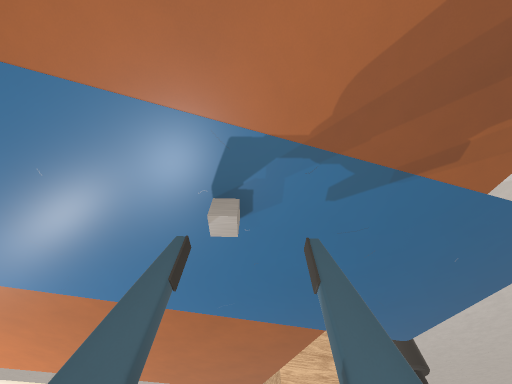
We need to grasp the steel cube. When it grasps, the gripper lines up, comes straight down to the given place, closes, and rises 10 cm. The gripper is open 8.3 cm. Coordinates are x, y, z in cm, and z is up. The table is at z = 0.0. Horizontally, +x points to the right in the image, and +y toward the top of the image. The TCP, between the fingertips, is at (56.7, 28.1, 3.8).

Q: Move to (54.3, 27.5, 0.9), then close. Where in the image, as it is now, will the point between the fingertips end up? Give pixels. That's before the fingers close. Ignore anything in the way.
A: (220, 220)

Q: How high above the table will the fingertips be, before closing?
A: 0.9 cm

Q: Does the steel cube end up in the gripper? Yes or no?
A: Yes

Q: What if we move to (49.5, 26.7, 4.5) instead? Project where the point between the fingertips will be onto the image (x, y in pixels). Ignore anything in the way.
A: (150, 262)

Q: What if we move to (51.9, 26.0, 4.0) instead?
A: (186, 262)

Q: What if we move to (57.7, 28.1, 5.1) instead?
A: (260, 257)

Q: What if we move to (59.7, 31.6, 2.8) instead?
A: (292, 194)

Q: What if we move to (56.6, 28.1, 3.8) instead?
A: (245, 242)

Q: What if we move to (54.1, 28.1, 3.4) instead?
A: (212, 237)

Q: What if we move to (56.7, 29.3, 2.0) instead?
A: (248, 213)

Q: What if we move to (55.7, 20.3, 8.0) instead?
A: (234, 352)
